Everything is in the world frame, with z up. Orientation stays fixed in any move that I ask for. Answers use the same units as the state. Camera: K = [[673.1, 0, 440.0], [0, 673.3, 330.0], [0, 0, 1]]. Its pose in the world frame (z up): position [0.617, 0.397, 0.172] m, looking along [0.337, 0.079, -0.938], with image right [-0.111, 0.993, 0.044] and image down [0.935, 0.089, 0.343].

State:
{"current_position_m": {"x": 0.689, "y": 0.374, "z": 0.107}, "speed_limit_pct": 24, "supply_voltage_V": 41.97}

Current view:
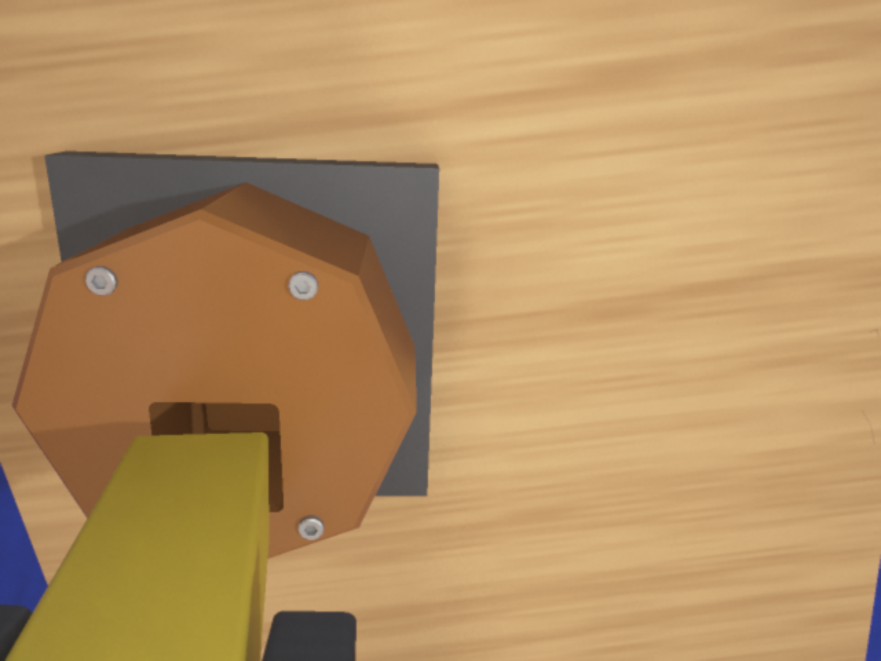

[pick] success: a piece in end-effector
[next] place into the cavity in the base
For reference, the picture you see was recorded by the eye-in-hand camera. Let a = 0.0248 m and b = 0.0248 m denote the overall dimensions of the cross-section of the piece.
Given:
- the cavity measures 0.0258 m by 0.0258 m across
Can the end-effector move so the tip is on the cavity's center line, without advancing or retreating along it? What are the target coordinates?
{"x": 0.686, "y": 0.375, "z": 0.107}
